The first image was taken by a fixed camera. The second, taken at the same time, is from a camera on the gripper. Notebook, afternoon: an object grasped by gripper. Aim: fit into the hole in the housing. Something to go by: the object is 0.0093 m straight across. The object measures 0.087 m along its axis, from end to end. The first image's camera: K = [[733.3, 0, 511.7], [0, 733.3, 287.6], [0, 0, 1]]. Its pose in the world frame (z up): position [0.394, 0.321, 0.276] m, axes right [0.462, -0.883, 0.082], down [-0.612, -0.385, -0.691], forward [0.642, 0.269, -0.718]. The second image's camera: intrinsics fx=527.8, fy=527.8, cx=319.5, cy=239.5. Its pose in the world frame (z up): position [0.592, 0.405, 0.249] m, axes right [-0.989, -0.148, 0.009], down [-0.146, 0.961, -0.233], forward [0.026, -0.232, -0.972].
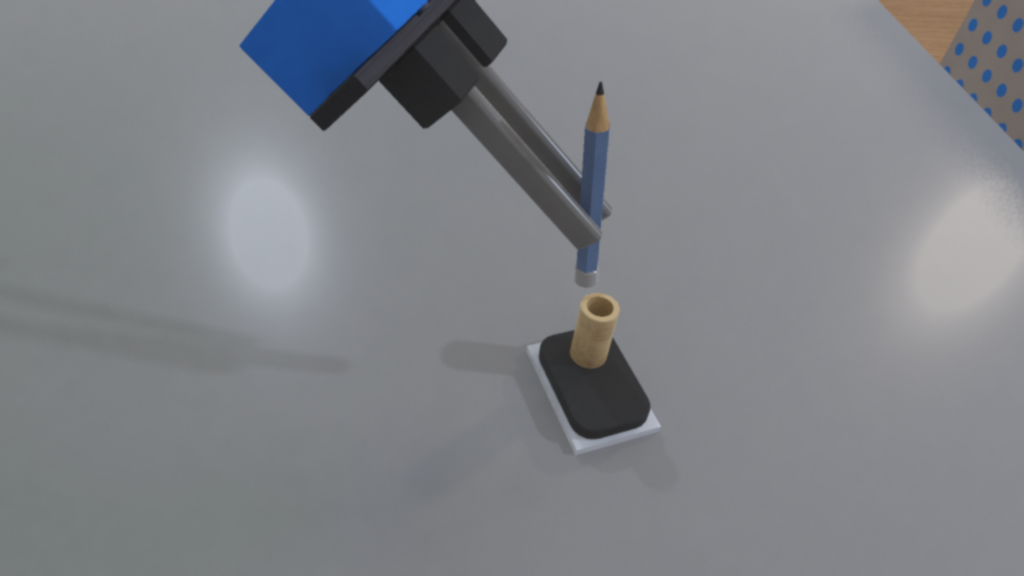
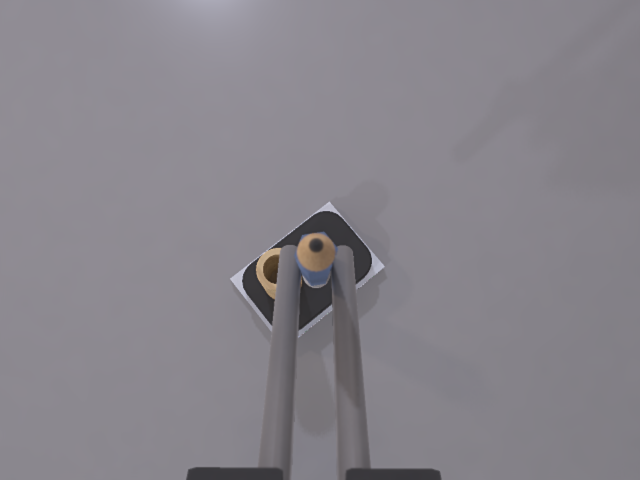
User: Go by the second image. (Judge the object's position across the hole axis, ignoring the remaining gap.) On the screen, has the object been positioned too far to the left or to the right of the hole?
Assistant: It has been positioned too far to the right.
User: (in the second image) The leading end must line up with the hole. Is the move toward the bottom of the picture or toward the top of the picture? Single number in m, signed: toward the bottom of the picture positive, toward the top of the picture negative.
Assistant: -0.0068
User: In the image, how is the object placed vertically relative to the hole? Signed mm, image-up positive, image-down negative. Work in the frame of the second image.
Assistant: -6.8 mm
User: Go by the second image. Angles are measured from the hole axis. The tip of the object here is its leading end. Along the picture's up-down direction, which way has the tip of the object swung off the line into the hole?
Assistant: Upward
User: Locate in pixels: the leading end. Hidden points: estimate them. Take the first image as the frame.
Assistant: (585, 281)
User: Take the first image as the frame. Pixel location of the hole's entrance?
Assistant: (600, 306)
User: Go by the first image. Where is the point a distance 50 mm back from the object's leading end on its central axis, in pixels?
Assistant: (593, 178)
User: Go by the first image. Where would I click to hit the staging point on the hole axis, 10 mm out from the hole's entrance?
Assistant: (604, 290)
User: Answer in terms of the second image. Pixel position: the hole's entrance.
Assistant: (277, 269)
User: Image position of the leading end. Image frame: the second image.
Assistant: (316, 274)
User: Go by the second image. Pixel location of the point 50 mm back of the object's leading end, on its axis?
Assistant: (316, 261)
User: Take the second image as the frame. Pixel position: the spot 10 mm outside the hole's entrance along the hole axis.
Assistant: (276, 264)
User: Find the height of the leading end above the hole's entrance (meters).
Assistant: 0.0271 m
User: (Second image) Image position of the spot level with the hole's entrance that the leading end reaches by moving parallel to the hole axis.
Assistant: (316, 286)
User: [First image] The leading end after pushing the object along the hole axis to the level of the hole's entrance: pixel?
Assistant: (576, 326)
